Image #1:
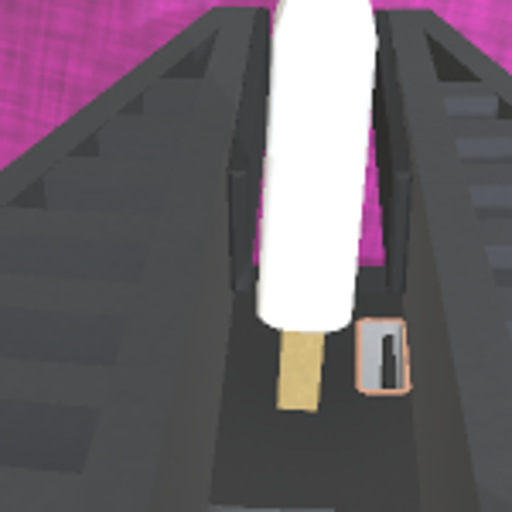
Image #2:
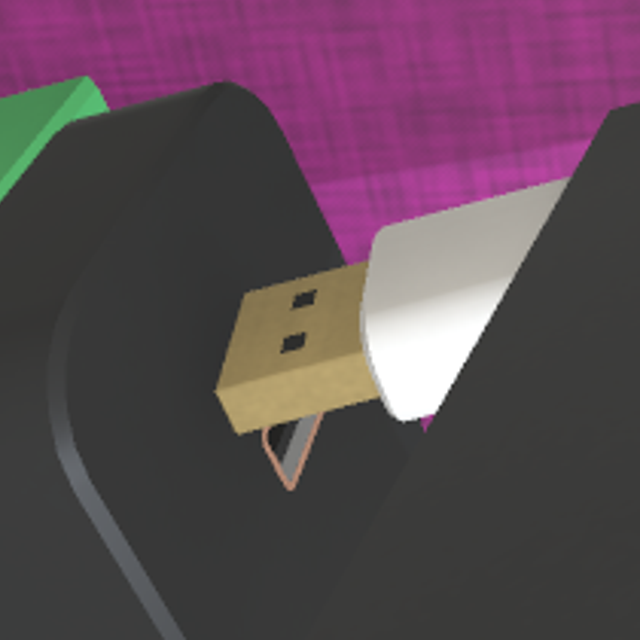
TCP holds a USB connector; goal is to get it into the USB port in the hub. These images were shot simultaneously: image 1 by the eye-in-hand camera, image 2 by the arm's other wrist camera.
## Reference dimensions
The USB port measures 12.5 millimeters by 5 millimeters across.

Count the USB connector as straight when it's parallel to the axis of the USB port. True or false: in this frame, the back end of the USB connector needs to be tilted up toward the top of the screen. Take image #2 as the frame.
False
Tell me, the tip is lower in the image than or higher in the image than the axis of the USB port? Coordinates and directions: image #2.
Higher
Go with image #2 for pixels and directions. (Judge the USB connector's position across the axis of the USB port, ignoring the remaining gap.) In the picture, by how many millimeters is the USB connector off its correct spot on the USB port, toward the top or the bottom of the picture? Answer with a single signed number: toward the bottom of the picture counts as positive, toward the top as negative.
-4.6 mm
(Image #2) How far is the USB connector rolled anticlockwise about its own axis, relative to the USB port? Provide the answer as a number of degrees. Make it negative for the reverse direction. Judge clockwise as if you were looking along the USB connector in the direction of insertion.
1
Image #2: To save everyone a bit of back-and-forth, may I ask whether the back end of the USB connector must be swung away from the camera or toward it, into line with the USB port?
Toward
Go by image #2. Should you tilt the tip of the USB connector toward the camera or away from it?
away
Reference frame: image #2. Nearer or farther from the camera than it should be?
nearer
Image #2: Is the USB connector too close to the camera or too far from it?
Too close
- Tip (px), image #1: [298, 380]
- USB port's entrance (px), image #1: [382, 354]
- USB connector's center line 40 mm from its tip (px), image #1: [322, 60]
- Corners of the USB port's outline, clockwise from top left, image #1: [361, 321], [401, 322], [405, 389], [361, 389]
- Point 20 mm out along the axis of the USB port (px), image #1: [390, 223]
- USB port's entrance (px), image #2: [299, 407]
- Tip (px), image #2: [239, 361]
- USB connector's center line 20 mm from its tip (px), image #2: [485, 296]
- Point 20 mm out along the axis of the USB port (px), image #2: [521, 357]
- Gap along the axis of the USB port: 1.0 mm
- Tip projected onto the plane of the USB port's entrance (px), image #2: [227, 364]
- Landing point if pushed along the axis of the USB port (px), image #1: [298, 386]
